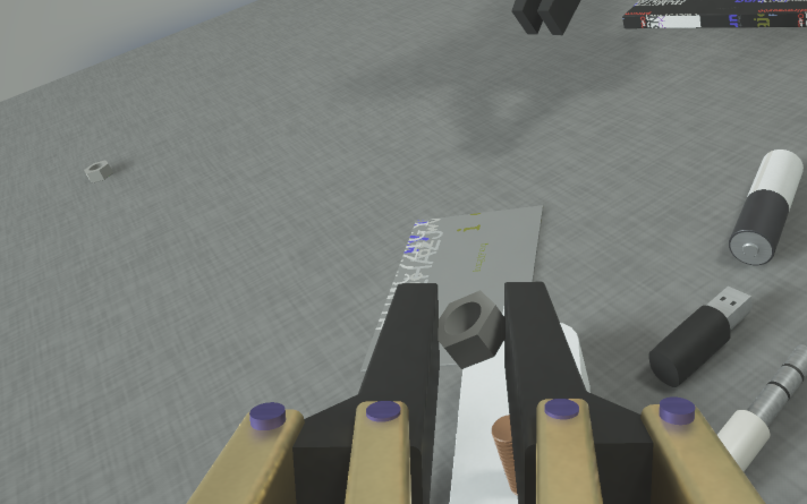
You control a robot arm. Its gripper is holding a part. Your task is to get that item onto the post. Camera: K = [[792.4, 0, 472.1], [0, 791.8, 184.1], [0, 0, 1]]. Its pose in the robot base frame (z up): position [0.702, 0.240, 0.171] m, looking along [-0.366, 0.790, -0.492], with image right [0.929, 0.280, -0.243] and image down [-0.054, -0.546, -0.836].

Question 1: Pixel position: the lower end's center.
(480, 340)
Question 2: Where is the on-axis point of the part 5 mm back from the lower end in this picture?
(467, 324)
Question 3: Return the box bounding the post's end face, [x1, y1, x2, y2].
[491, 413, 524, 441]
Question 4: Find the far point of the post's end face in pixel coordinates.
(503, 415)
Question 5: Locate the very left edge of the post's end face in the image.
(491, 432)
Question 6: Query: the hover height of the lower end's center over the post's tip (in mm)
29 mm
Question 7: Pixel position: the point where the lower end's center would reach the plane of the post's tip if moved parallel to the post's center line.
(512, 440)
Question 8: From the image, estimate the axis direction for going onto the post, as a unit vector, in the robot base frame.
[0.00, 0.00, -1.00]
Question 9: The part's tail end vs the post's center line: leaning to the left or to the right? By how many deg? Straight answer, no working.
left, 16 deg
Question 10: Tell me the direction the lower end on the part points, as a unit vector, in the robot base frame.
[0.27, 0.08, -0.96]
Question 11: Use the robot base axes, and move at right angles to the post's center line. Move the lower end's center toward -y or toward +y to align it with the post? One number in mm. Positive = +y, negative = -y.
3
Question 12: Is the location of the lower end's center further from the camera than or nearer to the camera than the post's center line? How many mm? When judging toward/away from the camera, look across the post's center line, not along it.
nearer, 4 mm
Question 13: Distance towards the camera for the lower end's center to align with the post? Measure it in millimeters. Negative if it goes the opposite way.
-4
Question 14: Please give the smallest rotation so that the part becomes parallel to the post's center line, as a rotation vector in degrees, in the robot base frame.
[-5, 16, 0]
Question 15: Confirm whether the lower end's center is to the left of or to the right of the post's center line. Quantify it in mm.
0 mm
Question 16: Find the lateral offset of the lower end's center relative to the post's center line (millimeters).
4 mm
